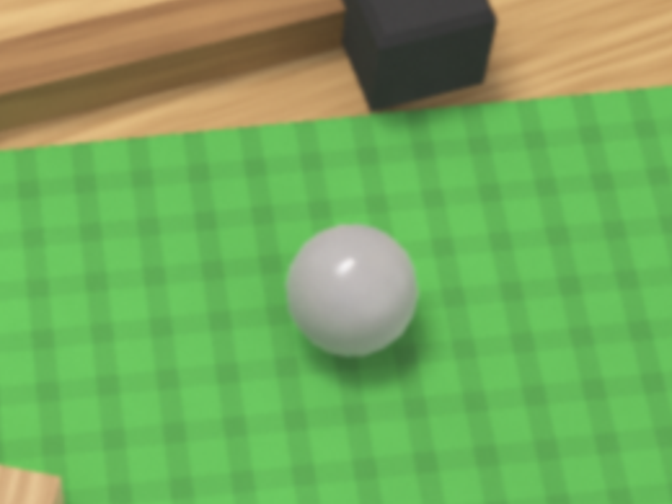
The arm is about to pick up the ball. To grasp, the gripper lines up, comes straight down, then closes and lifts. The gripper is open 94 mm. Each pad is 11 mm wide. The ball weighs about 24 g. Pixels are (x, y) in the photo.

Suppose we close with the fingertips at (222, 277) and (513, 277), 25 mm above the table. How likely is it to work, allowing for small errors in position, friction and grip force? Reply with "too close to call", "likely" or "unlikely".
likely
